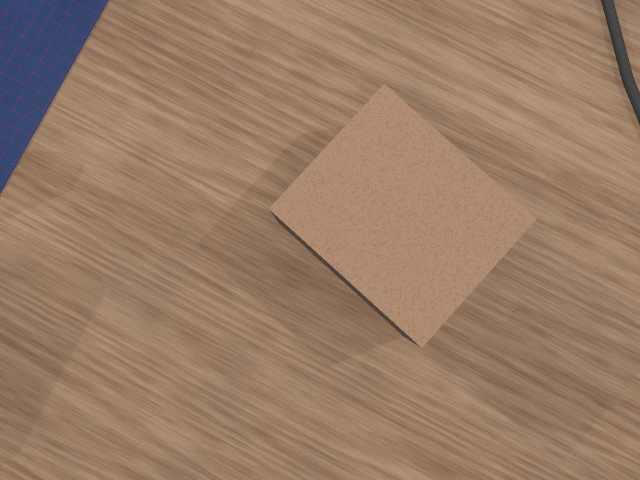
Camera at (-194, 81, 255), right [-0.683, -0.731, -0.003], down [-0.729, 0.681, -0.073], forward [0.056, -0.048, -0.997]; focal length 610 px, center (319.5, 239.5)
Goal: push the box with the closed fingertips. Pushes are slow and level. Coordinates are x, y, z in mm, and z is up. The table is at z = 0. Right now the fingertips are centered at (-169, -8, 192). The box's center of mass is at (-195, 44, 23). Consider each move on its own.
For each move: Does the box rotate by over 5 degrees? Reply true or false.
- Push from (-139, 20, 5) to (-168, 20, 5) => true
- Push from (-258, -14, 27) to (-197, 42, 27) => false
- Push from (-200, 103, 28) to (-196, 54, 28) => false
